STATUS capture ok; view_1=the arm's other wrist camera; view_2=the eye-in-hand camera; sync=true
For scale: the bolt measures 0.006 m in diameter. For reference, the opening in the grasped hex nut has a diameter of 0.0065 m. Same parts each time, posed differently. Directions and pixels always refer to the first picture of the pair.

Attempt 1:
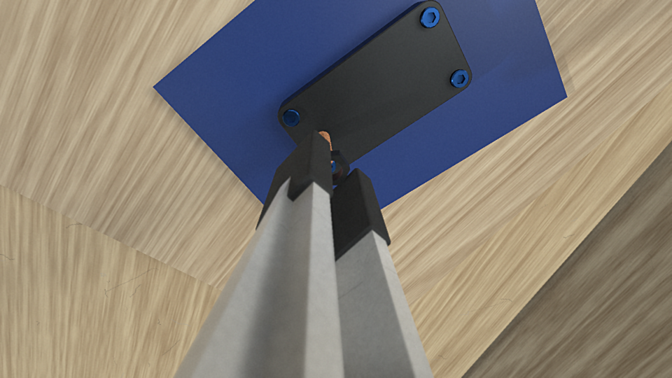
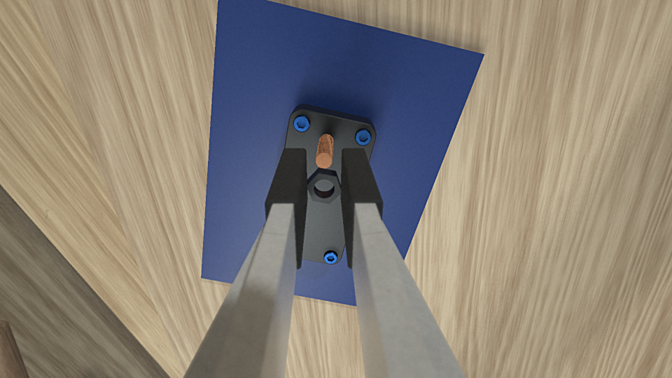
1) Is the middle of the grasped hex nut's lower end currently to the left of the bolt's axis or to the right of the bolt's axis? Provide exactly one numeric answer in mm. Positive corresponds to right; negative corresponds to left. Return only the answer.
2

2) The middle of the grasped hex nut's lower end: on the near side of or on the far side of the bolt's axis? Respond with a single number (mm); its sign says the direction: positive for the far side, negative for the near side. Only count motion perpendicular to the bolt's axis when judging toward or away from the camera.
-3

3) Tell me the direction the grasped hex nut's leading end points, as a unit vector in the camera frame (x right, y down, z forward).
[-0.03, -0.42, 0.91]

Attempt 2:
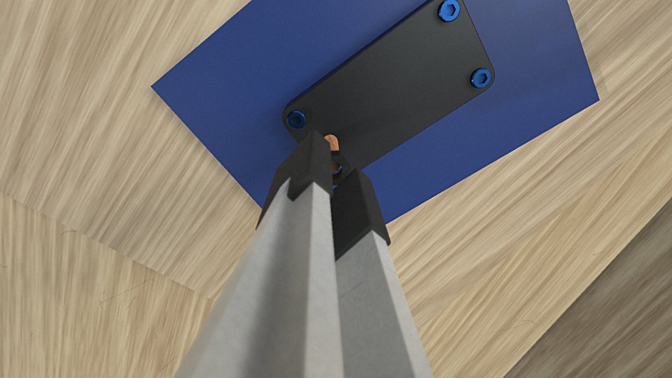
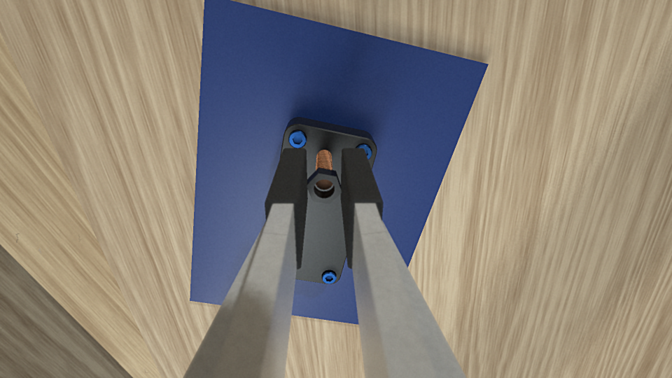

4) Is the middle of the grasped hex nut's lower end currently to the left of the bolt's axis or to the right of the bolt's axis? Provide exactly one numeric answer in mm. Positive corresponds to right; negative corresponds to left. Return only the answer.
0

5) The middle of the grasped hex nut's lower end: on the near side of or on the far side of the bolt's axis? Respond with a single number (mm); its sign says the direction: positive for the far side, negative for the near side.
0

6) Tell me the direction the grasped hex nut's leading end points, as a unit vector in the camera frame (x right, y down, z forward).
[-0.03, -0.42, 0.91]

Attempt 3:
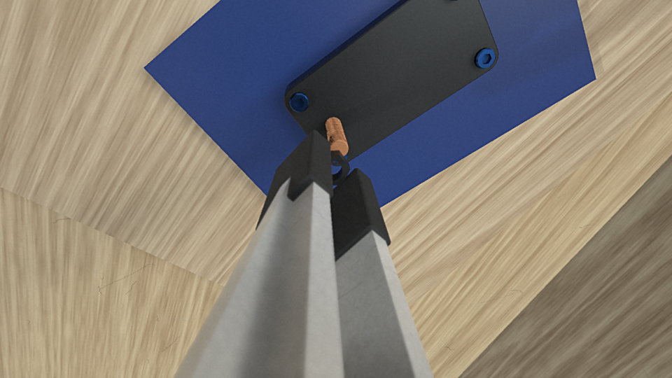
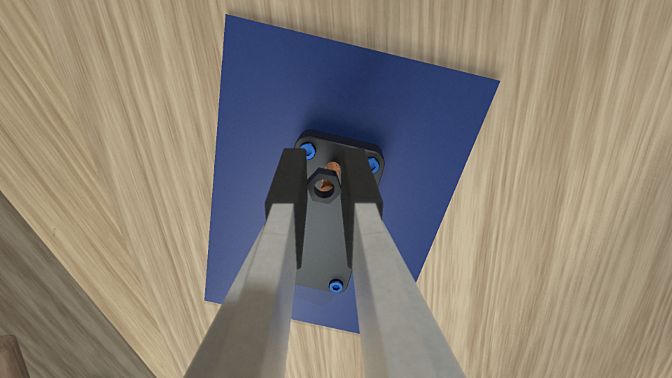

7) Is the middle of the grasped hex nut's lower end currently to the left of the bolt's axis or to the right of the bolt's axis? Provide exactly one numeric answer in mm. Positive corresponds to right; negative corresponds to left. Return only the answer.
-3

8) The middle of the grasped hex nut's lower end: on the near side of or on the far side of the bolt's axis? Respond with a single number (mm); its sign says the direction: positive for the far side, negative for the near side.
4

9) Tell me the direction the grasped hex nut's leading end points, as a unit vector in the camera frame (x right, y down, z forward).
[-0.03, -0.42, 0.91]

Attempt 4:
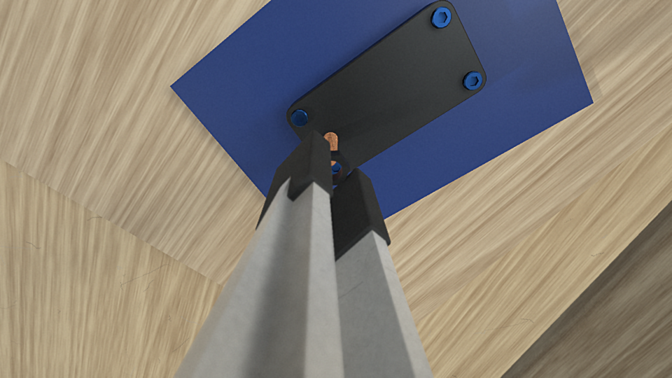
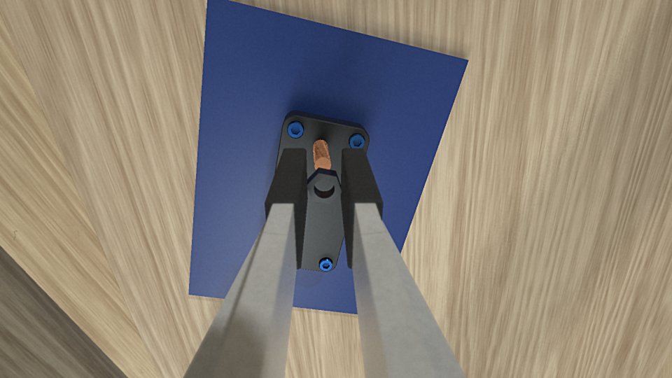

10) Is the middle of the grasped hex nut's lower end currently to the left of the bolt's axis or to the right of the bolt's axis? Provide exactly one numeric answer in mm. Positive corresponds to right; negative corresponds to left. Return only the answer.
1

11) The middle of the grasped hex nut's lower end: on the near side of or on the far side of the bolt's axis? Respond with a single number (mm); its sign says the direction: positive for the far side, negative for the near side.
-2

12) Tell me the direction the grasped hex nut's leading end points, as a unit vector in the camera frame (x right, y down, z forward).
[-0.03, -0.42, 0.91]
